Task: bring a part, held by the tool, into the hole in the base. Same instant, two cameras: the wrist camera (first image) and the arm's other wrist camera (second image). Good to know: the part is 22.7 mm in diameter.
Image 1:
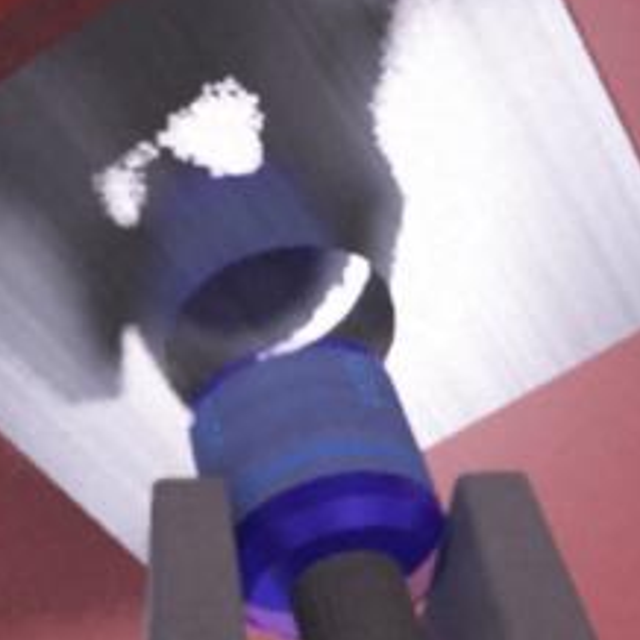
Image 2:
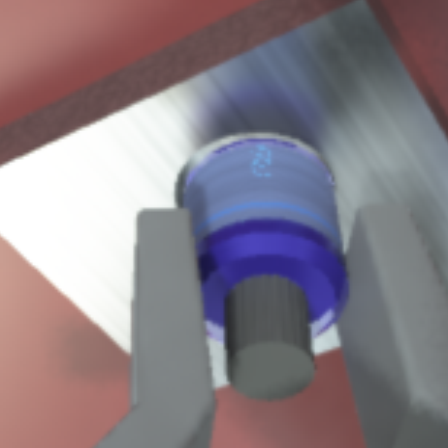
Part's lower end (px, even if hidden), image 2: [257, 189]
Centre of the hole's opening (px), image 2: [254, 193]
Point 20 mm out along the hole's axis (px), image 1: [327, 473]
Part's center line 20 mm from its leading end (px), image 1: [333, 547]
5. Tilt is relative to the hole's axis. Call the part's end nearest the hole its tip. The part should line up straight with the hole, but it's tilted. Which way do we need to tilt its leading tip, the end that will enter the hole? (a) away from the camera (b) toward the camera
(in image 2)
b
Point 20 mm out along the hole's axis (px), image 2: [260, 289]
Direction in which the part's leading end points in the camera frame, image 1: [-0.18, -0.74, 0.64]
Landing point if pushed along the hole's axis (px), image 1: [279, 376]
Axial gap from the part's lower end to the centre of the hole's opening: 4 mm
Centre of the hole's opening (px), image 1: [282, 343]
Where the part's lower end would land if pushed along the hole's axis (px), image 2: [256, 172]
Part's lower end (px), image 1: [287, 400]
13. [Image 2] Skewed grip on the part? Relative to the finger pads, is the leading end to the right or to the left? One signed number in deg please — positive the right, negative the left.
6.3
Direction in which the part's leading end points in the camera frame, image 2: [0.03, -0.63, 0.78]
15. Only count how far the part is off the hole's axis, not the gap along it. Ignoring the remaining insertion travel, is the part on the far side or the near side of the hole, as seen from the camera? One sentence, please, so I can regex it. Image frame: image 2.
It is on the near side.
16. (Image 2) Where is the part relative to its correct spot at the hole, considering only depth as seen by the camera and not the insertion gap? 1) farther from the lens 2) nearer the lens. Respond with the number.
2
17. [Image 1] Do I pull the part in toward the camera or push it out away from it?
Pull it in toward the camera, 4 mm.
